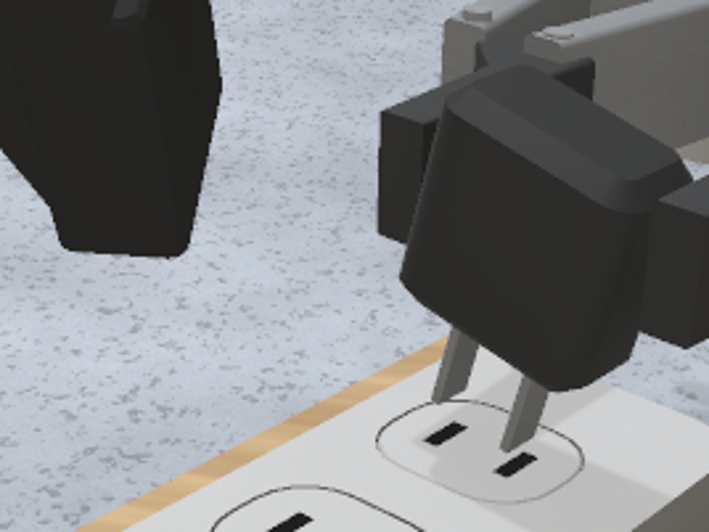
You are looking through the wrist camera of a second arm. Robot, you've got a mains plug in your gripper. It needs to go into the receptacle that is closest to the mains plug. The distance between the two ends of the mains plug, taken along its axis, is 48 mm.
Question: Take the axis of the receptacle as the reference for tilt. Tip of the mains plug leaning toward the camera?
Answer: No

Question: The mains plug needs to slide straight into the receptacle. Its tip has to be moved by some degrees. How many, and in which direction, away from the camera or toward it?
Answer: 8 degrees, toward the camera.

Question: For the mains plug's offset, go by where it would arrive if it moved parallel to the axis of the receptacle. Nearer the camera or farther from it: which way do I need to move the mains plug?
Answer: Farther from it.

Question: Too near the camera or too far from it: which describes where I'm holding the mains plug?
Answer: Too near the camera.

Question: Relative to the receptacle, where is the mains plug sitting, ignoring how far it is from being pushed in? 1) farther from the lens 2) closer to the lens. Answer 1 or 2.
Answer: 2

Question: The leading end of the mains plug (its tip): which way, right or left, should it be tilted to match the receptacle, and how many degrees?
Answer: Right, 11°
